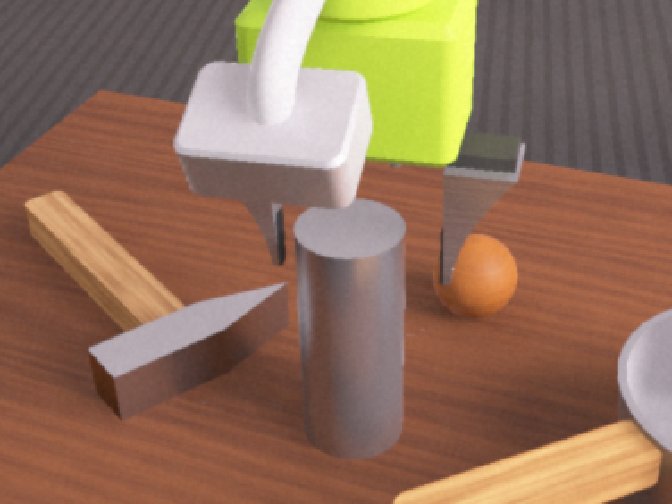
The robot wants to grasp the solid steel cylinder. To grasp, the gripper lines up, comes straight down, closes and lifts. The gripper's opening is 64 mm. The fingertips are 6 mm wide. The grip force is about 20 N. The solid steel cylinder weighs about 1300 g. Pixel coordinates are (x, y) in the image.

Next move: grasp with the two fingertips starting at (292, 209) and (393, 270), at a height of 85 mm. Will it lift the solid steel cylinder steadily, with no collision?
No
